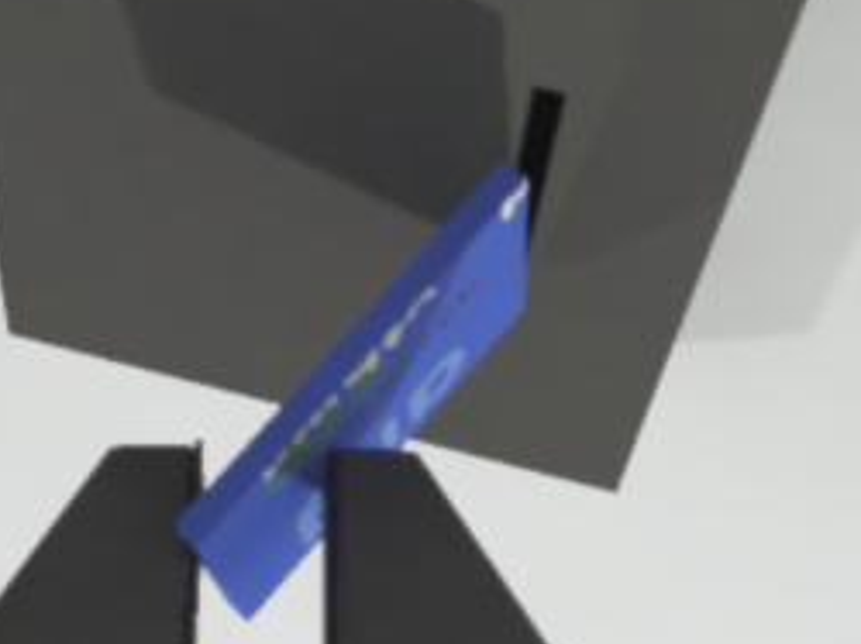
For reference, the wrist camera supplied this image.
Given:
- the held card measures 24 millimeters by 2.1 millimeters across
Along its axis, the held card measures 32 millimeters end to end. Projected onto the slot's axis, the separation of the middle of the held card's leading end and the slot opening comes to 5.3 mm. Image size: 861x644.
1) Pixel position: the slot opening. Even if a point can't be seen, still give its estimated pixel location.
(526, 191)

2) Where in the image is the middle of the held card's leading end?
(515, 238)

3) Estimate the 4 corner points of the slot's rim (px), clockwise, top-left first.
(532, 85), (567, 93), (521, 283), (491, 276)

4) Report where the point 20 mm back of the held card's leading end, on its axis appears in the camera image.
(332, 445)

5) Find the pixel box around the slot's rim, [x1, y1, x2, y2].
[491, 85, 567, 283]

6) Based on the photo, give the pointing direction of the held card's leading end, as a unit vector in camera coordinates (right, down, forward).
[0.67, -0.69, 0.28]

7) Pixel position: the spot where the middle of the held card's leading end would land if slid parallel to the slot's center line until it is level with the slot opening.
(529, 181)

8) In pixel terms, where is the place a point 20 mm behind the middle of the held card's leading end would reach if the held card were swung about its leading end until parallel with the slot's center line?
(456, 482)

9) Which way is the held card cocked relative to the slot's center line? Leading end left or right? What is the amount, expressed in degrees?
right, 26.3°

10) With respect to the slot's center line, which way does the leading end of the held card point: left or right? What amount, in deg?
right, 26.3°

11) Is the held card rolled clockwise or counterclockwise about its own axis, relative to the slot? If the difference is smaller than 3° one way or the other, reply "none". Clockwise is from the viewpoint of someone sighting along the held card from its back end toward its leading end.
none

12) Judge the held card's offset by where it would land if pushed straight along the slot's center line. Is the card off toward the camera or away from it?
toward

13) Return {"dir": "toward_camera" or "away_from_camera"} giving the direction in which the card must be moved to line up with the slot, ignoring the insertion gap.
{"dir": "away_from_camera"}

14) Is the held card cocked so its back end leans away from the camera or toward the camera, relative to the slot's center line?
away

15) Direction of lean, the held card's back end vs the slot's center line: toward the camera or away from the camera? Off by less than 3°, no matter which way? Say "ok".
away

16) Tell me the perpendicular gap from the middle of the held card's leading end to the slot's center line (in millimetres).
1.2 mm
